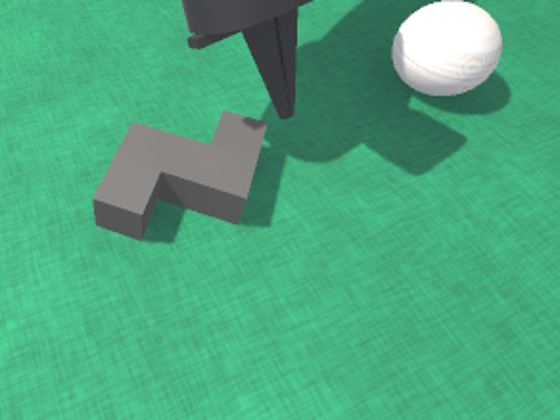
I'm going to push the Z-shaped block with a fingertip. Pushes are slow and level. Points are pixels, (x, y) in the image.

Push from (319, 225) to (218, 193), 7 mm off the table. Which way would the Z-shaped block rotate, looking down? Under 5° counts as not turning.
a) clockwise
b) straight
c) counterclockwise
b
